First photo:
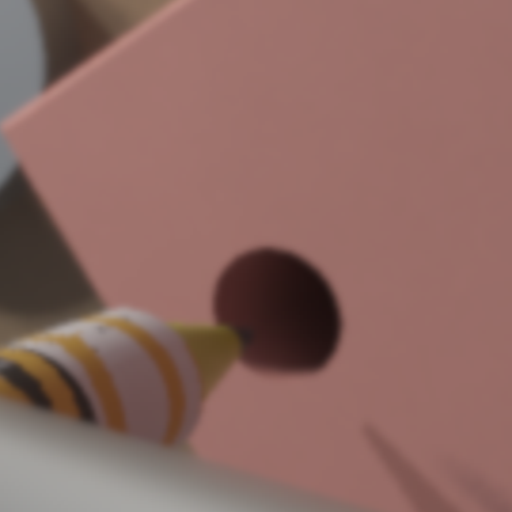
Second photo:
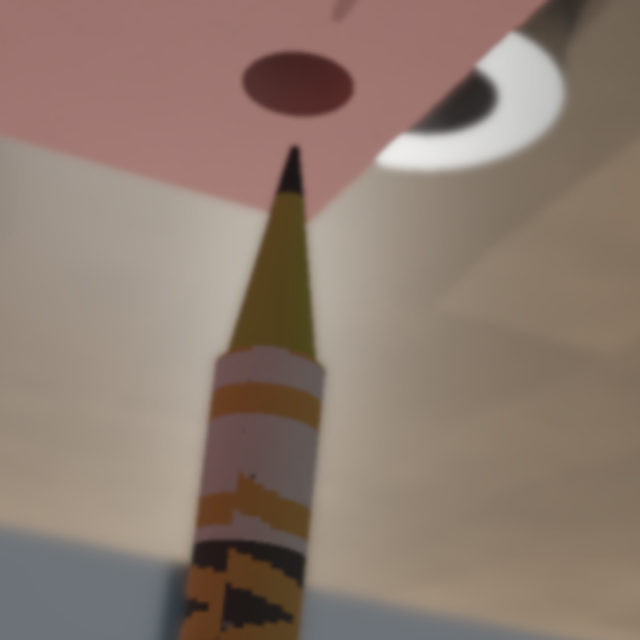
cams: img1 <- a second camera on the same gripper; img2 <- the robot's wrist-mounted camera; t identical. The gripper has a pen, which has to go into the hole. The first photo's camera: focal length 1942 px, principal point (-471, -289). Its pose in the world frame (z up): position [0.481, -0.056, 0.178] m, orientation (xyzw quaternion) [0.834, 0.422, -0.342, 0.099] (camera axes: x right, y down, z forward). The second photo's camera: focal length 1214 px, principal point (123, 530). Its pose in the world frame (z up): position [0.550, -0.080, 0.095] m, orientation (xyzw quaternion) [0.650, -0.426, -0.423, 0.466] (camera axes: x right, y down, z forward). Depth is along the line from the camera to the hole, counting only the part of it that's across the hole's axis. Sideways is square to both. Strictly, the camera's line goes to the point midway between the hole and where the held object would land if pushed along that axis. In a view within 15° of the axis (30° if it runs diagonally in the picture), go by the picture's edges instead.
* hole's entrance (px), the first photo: (276, 313)
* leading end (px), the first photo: (248, 335)
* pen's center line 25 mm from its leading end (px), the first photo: (86, 402)
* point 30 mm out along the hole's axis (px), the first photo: (83, 370)
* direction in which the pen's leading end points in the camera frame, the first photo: [0.65, 0.09, 0.76]
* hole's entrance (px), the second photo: (297, 85)
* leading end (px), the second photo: (294, 147)
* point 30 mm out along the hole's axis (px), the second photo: (247, 447)
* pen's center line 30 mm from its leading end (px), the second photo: (253, 520)
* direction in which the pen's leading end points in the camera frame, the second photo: [0.13, -0.96, 0.24]
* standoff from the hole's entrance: 6 mm
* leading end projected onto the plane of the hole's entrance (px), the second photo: (304, 81)
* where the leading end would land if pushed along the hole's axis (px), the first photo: (280, 325)

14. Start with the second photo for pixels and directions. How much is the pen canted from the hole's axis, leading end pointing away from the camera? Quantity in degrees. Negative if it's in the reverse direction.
2
